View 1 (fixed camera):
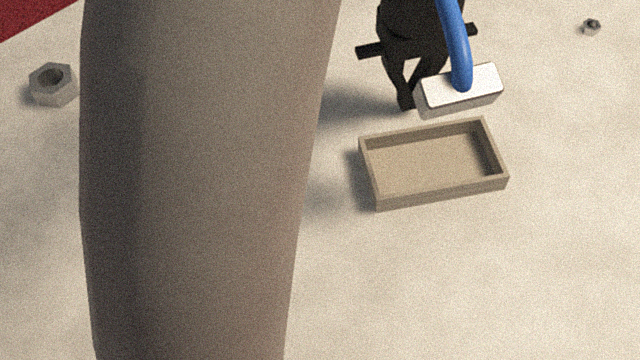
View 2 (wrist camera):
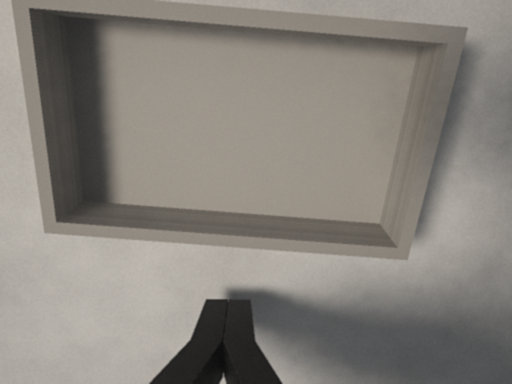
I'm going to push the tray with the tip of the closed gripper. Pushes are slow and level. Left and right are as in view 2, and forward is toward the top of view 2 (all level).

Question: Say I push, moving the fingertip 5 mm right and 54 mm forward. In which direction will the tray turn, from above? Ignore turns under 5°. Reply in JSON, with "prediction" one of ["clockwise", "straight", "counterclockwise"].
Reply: {"prediction": "straight"}
